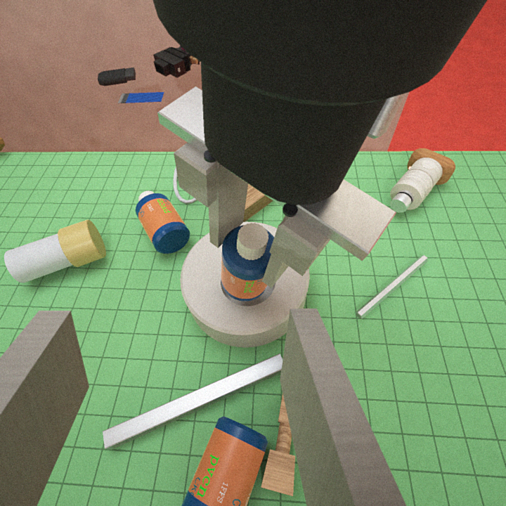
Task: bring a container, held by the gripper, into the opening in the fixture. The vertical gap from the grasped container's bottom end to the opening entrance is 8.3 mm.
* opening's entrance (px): [248, 280]
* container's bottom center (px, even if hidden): [244, 280]
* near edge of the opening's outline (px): [251, 305]
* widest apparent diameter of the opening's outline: 55 px
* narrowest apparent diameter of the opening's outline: 48 px
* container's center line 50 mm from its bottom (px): [251, 244]
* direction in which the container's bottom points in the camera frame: [-0.10, 0.45, 0.89]
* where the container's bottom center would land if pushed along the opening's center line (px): [245, 285]
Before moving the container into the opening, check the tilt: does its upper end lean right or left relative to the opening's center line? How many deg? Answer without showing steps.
right, 7.7°
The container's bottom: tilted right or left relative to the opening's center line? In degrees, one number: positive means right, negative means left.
-7.7
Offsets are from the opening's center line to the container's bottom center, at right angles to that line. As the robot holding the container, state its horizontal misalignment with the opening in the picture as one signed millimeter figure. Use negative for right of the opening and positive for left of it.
+2.5 mm
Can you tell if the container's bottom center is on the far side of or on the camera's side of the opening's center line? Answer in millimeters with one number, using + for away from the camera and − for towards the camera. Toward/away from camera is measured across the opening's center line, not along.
-3.7
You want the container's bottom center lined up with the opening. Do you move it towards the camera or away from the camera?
away
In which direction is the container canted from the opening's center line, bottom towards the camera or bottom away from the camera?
away
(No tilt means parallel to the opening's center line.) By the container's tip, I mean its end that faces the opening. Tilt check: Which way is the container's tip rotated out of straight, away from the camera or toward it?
The tip is rotated 7.6° away from the camera.
